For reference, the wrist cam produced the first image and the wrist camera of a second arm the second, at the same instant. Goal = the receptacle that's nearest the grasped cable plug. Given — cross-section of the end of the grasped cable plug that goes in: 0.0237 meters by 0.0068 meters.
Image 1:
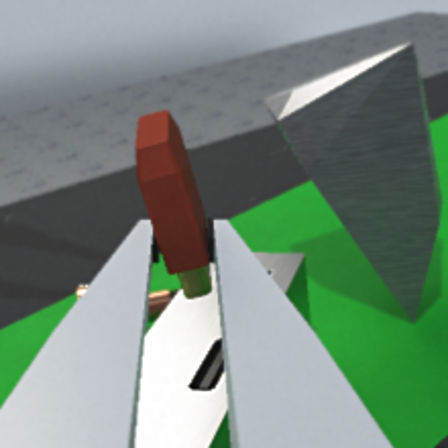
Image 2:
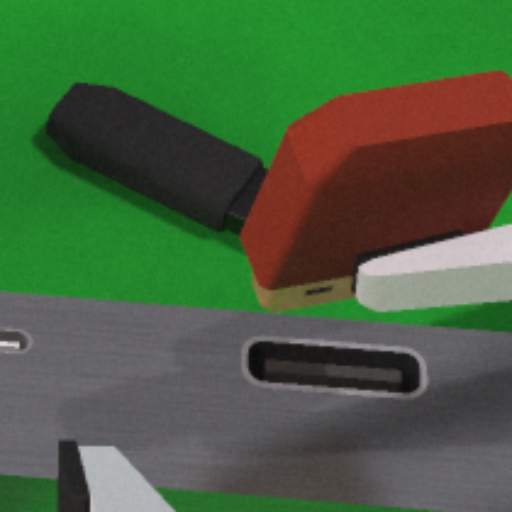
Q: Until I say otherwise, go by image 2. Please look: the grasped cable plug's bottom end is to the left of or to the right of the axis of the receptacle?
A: Left
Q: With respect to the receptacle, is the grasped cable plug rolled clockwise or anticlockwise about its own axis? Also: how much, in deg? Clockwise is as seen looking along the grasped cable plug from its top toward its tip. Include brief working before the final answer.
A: Across its tip, its midline runs from (254, 293) to (421, 263)
Matched to the receptacle, that would run from (249, 266) to (427, 290)
So it's rolled about 20° anticlockwise
=> 20° anticlockwise
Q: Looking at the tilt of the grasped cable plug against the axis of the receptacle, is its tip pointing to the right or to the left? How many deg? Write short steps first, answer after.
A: Tip at (338, 278)
30 mm back along its center line: (408, 147)
If it were straight, that would be at (383, 123)
The difference has a component of 30.8 px to the right
At about 8.47 px/mm, that's 30.8 / 8.47 = 3.6 mm
Its top leans asin(3.6 / 30) = 7° that way, so its tip points to the left
=> 7° left
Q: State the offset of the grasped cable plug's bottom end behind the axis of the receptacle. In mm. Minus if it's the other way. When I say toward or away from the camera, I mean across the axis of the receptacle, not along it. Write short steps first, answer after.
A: Image 2: tip at (338, 278), receptacle at (334, 367)
Image 1: tip at (197, 273), receptacle at (214, 363)
Let g be the gap along the axis, d the offset away from image 2's camera, and s the offset to the right in image 2
s ≈ -2.8 mm
In image 2 it looks 11.3 mm out along the axis: 0.62 g + 0.79 d + 0.01 s = 11.3
In image 1 it looks 21.7 mm out along the axis: 0.85 g - 0.31 d - 0.42 s = 21.7
Solving: g = 22.8 mm, d = -3.6 mm
=> -3.6
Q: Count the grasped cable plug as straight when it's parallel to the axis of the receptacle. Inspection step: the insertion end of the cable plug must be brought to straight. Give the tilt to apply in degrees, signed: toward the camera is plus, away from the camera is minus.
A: 5°
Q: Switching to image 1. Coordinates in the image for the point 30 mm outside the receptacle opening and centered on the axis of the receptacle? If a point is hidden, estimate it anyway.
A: (199, 253)
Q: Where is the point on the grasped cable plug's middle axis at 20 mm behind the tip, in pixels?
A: (174, 200)
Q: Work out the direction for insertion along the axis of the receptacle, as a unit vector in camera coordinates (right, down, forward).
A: [0.13, 0.92, 0.36]
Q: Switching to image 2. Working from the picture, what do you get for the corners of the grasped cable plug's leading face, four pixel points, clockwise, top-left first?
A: (246, 271), (412, 242), (430, 285), (263, 315)
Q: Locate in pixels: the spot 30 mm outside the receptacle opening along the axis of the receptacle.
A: (375, 229)
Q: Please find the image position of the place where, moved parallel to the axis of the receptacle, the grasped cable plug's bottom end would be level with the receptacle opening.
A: (309, 380)
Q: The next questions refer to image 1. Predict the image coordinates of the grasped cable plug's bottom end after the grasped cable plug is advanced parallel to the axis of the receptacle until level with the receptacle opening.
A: (209, 355)
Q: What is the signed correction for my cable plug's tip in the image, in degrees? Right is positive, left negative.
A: -8°
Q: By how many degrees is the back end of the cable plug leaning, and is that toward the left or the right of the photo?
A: 8°, toward the left.
